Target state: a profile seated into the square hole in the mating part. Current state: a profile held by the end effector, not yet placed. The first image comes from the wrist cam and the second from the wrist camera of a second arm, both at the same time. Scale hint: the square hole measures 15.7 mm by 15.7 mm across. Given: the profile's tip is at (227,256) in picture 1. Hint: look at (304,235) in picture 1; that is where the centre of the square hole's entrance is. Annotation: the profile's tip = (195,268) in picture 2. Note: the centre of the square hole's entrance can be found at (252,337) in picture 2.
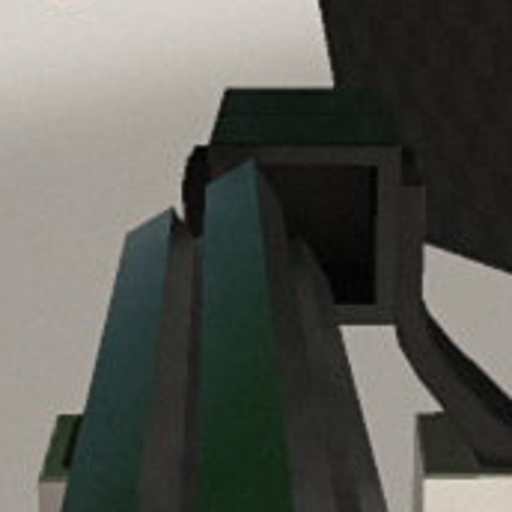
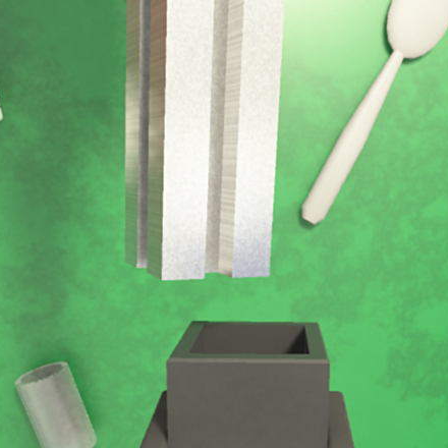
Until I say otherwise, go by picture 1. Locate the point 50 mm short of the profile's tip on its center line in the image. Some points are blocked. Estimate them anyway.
(232,410)
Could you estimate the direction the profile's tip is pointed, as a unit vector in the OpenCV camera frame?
[-0.11, -0.24, 0.97]
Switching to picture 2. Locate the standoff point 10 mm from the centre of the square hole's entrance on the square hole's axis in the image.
(252,268)
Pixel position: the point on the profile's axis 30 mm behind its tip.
(202,38)
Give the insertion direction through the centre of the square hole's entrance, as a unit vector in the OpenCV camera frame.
[-0.02, 0.98, 0.20]
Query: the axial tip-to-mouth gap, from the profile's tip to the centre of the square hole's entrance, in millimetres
9.9 mm
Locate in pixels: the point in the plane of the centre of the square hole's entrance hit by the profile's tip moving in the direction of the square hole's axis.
(196,337)
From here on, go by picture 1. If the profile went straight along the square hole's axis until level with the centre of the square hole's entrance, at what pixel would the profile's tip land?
(231,236)
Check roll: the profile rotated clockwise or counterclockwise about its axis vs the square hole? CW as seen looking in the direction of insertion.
counterclockwise
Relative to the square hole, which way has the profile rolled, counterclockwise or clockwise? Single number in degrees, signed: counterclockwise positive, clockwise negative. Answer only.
31.0
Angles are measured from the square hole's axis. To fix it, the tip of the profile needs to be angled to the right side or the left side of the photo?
It needs to be angled to the right side.
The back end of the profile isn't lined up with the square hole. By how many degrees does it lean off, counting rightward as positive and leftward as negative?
+2.5°
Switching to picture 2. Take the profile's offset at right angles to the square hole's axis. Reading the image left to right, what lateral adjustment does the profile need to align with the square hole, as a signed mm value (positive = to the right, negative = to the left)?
+7.9 mm
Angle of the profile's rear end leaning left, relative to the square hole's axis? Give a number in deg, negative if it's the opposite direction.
-2.5
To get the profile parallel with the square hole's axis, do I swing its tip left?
no
